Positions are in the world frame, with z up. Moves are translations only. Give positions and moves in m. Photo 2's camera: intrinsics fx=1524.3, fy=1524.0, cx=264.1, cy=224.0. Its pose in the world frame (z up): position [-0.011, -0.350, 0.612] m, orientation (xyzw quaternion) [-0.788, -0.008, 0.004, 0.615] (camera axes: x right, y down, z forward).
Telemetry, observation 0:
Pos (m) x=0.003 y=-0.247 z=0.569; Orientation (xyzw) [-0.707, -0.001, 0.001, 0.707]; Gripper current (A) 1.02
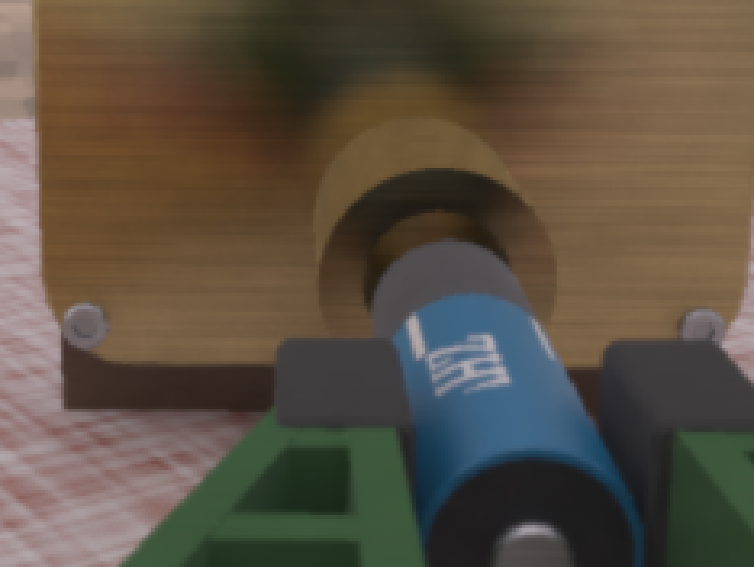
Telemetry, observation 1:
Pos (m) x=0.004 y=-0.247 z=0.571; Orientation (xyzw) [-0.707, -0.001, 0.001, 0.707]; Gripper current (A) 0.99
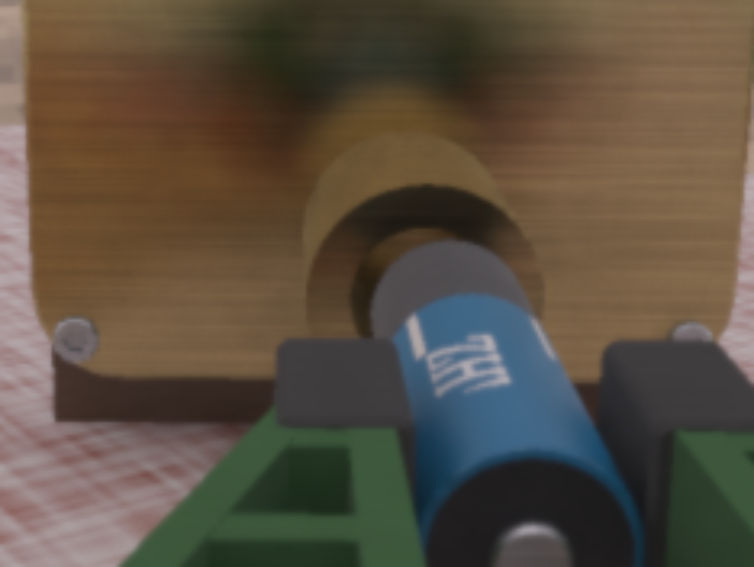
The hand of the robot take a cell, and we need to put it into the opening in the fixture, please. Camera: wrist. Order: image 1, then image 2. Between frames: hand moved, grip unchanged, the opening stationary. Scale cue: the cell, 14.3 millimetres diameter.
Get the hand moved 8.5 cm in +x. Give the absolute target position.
x=0.089 y=-0.247 z=0.571
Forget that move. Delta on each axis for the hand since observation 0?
x=0.001 y=0.000 z=0.002
